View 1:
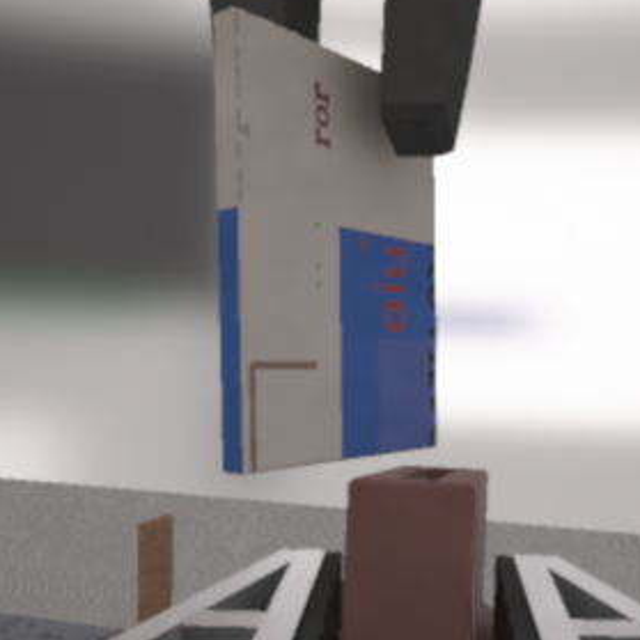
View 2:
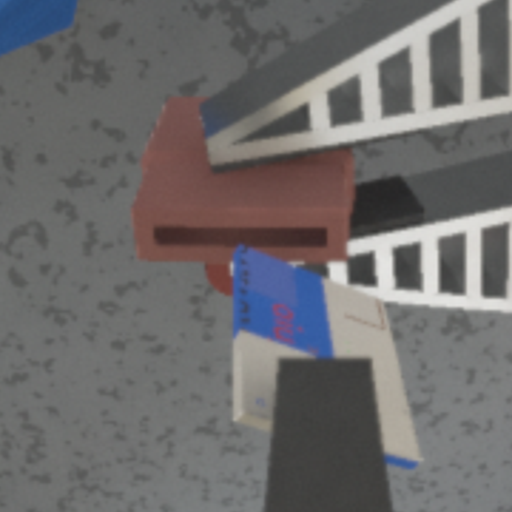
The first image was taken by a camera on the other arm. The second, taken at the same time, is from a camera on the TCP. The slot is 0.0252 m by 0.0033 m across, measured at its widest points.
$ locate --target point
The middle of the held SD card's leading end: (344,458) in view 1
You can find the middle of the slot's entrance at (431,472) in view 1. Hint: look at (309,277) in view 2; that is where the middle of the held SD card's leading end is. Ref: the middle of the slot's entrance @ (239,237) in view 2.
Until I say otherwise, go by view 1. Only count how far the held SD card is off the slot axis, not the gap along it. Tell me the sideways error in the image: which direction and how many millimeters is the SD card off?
Left, 8 mm
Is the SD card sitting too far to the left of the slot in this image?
Yes
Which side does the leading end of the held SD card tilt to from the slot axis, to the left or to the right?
Right
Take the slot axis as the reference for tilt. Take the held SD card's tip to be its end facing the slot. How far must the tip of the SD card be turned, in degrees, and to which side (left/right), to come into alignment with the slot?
3 degrees, left
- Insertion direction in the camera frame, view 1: [-0.04, 1.00, -0.03]
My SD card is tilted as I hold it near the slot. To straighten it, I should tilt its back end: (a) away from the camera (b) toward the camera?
a
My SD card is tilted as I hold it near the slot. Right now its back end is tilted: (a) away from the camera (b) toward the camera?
b
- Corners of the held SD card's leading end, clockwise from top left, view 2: (239,243), (382,298), (375,308), (233,254)
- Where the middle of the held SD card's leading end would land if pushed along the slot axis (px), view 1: (343,474)
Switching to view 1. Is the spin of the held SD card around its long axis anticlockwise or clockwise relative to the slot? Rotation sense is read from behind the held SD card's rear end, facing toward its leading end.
Clockwise
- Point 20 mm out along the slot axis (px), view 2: (226,323)
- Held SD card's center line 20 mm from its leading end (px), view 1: (340,210)
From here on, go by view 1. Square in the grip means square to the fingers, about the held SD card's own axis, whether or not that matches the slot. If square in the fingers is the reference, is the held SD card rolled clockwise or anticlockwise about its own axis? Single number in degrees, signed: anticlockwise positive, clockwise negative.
-29
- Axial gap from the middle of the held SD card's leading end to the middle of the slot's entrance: 1 mm
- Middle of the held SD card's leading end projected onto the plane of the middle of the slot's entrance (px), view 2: (309,272)
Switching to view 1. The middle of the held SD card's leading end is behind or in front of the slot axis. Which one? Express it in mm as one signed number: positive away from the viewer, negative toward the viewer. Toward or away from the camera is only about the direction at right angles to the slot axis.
-9
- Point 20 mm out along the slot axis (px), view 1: (440,258)
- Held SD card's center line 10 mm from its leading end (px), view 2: (315,322)
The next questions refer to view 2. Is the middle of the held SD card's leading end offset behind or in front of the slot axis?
Behind
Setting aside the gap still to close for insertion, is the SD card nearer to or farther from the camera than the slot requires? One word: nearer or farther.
farther
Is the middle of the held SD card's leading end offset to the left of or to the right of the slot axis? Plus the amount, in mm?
11 mm right
